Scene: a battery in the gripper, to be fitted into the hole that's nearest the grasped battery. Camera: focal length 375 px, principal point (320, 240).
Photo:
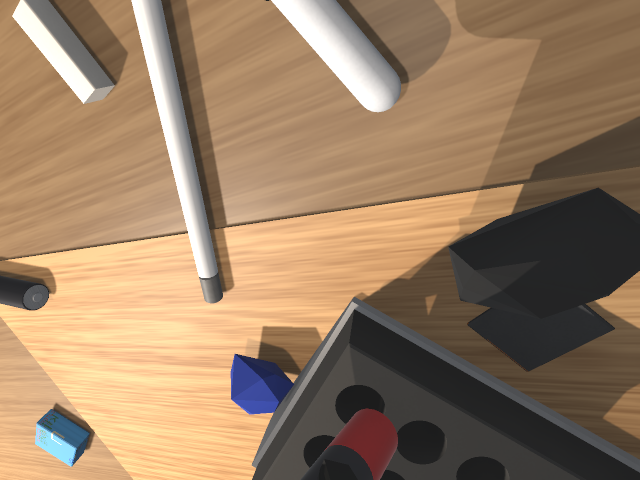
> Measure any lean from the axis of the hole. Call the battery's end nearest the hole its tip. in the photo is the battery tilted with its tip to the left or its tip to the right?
right
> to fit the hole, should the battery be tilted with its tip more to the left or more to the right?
left
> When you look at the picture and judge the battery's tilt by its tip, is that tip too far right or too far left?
The tip is too far right.
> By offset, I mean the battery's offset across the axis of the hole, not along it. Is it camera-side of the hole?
No.
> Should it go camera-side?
Yes.
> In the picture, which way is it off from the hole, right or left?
right
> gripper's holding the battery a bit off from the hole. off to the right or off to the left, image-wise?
to the right
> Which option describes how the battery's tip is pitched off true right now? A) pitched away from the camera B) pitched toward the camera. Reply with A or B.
A
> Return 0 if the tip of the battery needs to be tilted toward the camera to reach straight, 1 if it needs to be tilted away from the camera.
0
